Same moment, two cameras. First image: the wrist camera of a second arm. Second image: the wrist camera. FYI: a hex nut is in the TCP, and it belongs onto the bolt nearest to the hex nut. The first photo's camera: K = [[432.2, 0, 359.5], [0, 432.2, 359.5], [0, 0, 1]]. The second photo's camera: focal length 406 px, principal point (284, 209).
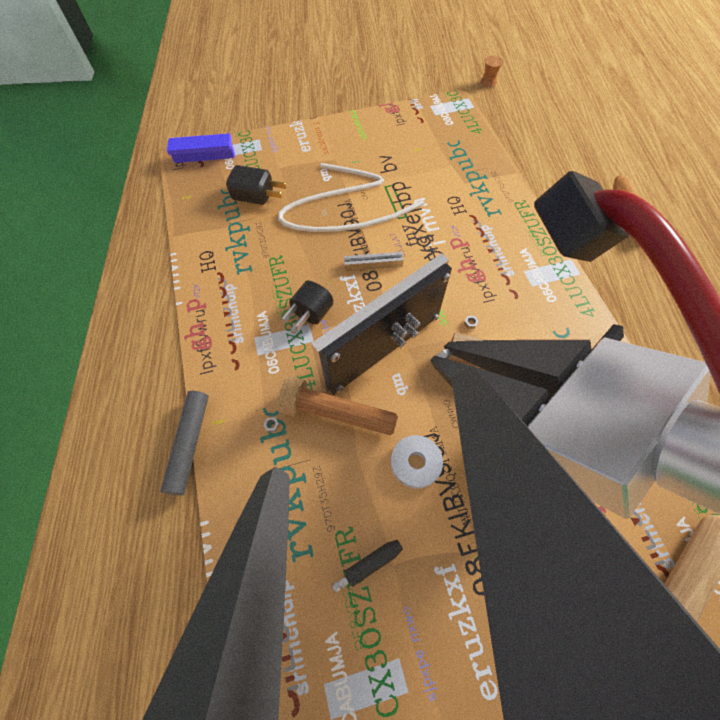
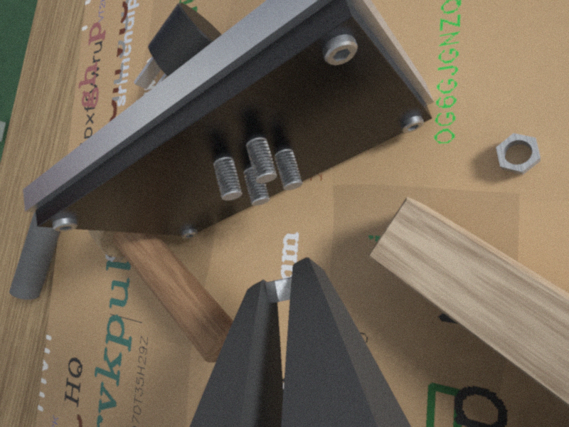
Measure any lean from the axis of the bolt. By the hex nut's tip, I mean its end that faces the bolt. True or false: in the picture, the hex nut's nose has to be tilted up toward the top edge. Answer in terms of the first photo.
False
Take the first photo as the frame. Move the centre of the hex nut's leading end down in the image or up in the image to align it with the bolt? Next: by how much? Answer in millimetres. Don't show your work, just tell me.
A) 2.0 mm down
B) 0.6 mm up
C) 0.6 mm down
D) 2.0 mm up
D
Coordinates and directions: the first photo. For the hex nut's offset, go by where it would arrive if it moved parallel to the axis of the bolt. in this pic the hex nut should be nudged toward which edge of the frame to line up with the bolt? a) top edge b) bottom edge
a
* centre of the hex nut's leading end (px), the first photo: (441, 353)
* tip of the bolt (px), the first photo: (417, 326)
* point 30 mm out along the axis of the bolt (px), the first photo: (447, 355)
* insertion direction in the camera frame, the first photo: [-0.63, -0.69, 0.35]
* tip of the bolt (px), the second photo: (266, 178)
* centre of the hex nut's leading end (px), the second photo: (286, 277)
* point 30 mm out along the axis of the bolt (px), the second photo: (297, 290)
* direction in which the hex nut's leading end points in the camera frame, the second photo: [-0.20, -0.97, 0.17]
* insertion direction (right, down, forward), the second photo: [-0.26, -0.92, 0.28]
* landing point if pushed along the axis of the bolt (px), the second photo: (260, 182)
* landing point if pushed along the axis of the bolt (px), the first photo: (415, 327)
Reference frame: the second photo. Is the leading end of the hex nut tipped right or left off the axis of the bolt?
right
